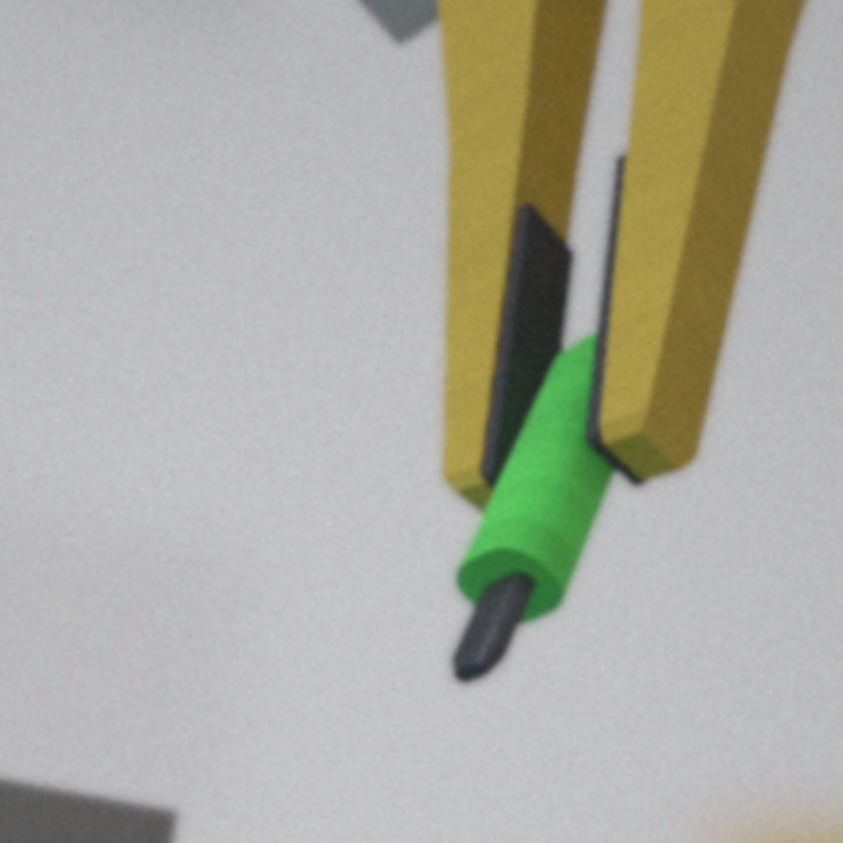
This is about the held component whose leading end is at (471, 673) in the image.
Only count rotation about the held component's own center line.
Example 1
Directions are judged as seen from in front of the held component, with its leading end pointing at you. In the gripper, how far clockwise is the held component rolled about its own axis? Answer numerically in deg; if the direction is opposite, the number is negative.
-12.4
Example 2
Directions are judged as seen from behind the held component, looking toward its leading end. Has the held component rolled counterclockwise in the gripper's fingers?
no
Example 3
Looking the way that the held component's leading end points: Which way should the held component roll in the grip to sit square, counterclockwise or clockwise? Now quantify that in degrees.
12.4° counterclockwise
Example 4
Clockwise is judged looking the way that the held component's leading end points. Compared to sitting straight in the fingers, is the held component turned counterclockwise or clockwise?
clockwise
